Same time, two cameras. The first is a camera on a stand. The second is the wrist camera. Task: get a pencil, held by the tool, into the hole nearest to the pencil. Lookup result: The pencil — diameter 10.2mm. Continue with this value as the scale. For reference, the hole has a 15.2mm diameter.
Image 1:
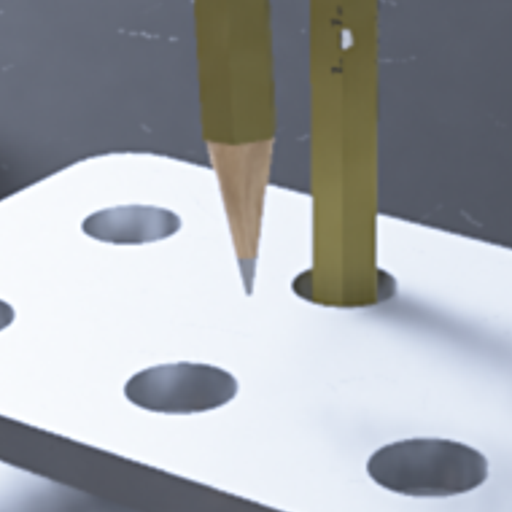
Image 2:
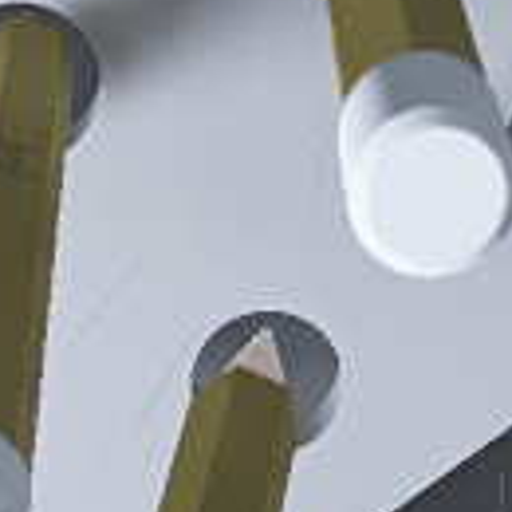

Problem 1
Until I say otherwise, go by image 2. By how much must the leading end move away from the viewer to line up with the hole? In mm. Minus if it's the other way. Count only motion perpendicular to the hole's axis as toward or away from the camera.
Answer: +9.5
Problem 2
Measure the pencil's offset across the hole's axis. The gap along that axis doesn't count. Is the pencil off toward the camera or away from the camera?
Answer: toward the camera
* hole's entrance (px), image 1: [181, 387]
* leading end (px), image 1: [249, 294]
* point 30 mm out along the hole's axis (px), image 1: [174, 174]
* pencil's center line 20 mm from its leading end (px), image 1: [240, 145]
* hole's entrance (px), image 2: [266, 384]
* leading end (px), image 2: [266, 333]
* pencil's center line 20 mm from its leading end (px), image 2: [245, 413]
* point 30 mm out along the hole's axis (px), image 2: [275, 504]
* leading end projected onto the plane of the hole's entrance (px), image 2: [263, 291]
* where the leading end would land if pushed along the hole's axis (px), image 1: [250, 375]
